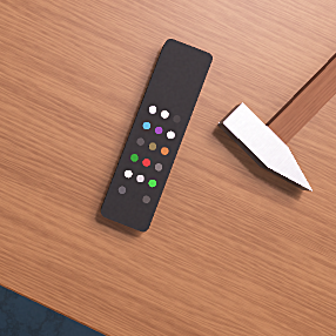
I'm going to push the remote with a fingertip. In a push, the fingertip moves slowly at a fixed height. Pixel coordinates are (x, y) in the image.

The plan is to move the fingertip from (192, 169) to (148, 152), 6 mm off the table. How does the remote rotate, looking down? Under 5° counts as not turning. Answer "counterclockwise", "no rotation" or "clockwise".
clockwise
